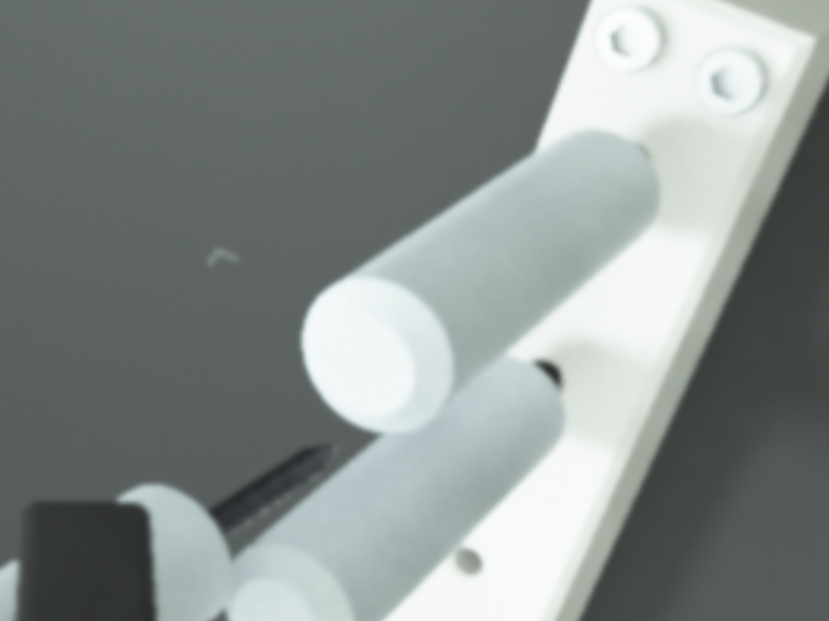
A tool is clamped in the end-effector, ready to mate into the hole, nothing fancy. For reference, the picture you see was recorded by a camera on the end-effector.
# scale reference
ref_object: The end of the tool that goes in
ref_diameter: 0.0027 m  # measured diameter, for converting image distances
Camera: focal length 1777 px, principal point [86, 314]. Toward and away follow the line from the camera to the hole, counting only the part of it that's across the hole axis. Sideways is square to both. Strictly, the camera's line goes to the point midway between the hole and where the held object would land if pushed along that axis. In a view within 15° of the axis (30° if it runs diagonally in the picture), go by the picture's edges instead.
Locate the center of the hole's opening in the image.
[466, 564]
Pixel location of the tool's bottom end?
[335, 446]
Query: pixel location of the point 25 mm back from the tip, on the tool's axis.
[163, 559]
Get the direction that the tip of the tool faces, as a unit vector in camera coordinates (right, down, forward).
[0.63, -0.30, 0.72]
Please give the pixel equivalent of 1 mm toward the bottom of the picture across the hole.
9.7
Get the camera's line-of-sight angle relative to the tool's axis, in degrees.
39°
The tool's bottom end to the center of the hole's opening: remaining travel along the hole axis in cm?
3.13 cm
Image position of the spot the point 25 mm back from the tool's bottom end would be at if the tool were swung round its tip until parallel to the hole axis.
[182, 569]
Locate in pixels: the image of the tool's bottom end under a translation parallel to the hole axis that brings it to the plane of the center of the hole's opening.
[481, 328]
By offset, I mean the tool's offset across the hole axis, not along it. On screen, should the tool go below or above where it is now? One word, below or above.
below
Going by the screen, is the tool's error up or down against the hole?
The error is up on the screen.
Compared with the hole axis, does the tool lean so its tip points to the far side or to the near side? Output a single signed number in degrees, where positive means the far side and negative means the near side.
-2
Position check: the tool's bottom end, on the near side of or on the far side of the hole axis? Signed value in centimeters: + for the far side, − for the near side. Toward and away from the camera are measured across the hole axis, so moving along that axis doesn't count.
-2.16
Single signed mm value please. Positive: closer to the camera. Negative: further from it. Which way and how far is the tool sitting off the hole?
21.6
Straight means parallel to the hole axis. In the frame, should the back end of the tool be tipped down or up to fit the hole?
down
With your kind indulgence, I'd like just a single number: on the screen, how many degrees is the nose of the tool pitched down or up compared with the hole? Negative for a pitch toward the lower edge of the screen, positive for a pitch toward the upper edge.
-4°
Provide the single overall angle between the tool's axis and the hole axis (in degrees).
4°
